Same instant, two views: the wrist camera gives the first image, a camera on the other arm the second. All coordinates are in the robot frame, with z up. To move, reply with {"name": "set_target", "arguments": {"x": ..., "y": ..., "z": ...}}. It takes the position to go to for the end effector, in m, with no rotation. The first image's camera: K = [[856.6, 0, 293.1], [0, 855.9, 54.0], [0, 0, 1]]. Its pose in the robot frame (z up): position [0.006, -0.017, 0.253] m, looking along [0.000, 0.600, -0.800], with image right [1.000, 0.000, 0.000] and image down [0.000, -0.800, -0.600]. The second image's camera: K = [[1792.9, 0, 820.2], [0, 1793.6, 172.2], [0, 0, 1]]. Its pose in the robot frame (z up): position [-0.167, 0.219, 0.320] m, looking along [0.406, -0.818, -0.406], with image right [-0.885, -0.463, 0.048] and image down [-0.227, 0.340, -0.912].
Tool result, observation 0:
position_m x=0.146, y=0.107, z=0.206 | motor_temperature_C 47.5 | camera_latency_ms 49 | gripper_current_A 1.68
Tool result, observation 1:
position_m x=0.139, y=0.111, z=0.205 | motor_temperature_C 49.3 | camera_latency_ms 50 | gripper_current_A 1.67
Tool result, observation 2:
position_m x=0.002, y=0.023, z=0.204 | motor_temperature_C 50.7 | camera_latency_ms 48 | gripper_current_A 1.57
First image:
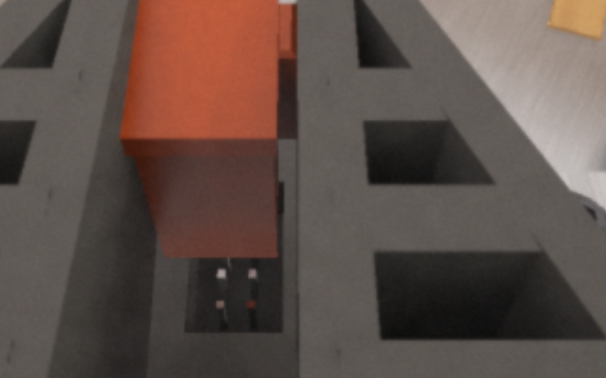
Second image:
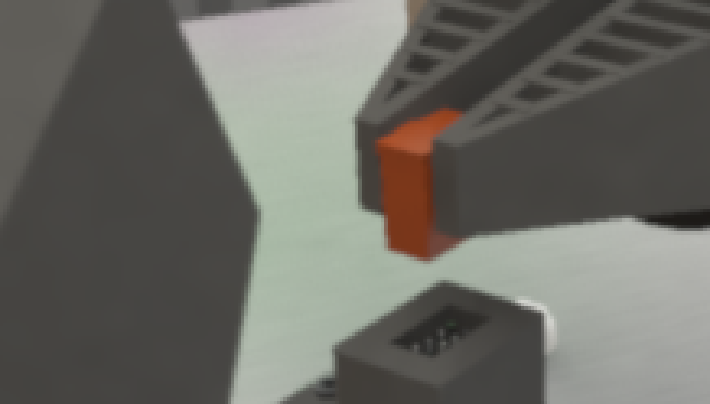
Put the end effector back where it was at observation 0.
{"name": "set_target", "arguments": {"x": 0.146, "y": 0.107, "z": 0.206}}
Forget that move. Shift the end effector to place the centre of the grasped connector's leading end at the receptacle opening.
{"name": "set_target", "arguments": {"x": 0.002, "y": 0.023, "z": 0.188}}
